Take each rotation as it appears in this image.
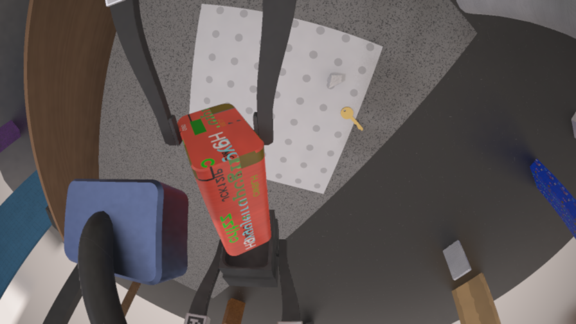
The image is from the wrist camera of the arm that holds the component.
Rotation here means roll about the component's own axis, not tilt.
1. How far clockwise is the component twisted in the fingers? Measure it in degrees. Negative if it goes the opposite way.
-31
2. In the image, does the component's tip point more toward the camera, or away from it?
Away
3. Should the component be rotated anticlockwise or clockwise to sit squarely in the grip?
Clockwise
